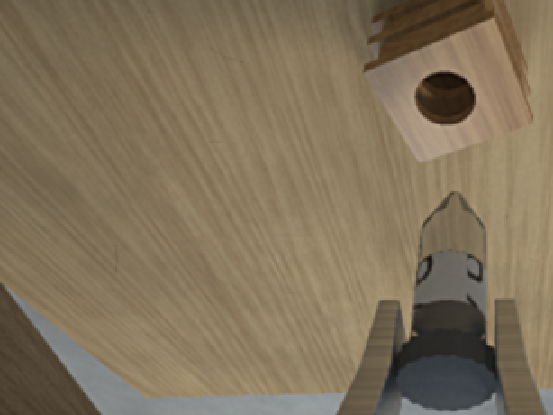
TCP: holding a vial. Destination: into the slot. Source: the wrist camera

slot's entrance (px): [445, 99]
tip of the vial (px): [455, 197]
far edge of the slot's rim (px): [445, 125]
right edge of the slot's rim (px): [475, 100]
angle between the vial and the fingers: 0.0°
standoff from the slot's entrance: 44 mm
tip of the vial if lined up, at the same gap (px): [442, 194]
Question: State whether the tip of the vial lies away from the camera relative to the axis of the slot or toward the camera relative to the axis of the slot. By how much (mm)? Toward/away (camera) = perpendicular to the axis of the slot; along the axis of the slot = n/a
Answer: 1 mm away
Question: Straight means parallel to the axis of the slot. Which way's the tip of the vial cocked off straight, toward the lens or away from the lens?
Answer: Away
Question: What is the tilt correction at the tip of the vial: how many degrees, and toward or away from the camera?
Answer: 6.2° toward the camera
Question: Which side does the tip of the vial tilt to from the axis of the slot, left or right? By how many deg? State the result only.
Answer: 1.3° right
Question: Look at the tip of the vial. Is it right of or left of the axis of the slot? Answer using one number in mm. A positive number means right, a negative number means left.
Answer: 4
